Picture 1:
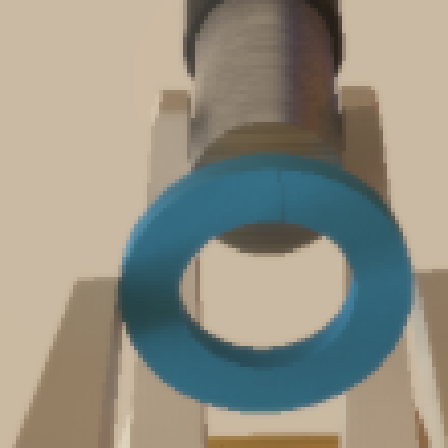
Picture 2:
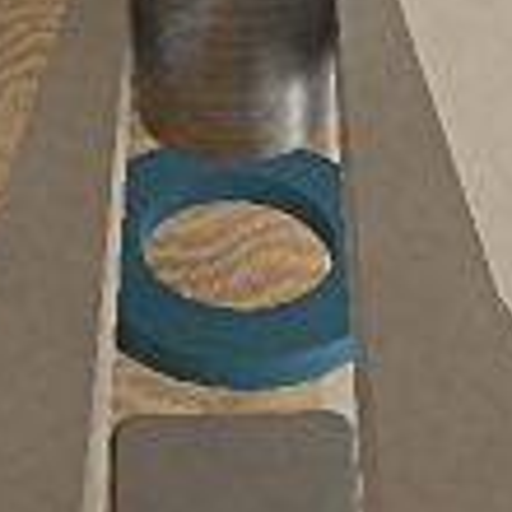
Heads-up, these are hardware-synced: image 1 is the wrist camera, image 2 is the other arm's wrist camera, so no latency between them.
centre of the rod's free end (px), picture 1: [267, 190]
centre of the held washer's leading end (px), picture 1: [265, 276]
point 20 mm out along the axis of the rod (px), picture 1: [270, 282]
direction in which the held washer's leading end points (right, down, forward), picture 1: [-0.05, -0.46, 0.88]
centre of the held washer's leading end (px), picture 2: [238, 237]
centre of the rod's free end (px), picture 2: [232, 100]
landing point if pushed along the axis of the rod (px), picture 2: [238, 111]
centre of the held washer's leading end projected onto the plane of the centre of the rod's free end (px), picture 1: [263, 201]

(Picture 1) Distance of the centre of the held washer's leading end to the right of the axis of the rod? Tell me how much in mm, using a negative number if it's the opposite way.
-1

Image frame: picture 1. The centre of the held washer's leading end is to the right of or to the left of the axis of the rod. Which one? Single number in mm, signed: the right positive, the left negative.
-1

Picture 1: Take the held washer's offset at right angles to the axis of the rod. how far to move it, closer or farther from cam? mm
closer, 2 mm

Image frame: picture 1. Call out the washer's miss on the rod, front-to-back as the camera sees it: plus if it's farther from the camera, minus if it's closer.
+2 mm

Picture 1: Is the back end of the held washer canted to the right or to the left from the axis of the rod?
right

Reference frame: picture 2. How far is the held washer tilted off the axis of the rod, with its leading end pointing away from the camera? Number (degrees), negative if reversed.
-1

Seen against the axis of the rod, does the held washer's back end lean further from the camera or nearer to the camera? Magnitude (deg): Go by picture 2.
further, 1°

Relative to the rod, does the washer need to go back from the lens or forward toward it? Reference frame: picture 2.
Back from the lens, 2 mm.

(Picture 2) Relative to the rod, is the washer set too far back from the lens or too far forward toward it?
Too far forward toward the lens, 2 mm.
